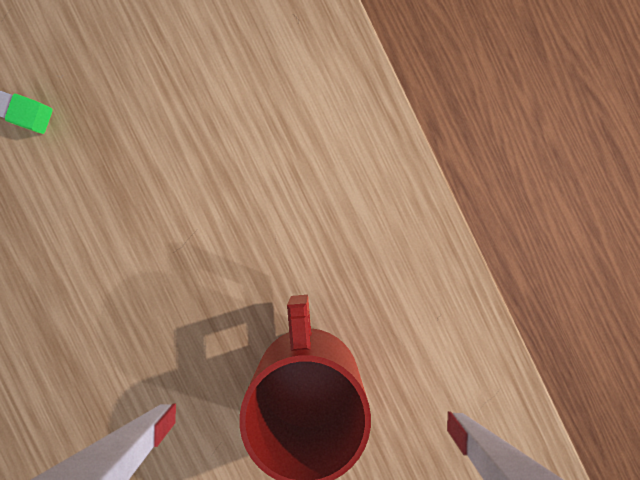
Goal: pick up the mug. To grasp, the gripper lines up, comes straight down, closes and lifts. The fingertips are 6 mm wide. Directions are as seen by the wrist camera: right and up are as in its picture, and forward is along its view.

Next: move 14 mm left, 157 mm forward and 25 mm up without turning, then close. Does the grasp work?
No

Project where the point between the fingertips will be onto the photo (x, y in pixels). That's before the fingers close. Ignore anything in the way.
(294, 283)

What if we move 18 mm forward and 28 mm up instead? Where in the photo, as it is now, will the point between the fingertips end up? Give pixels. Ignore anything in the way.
(312, 315)

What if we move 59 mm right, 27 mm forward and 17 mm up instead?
(473, 341)

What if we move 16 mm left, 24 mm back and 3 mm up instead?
(247, 441)

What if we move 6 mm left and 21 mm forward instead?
(295, 393)

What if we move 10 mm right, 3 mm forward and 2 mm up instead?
(345, 408)

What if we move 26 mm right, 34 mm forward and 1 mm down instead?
(380, 384)

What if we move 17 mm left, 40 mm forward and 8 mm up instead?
(271, 357)

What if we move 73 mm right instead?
(550, 417)
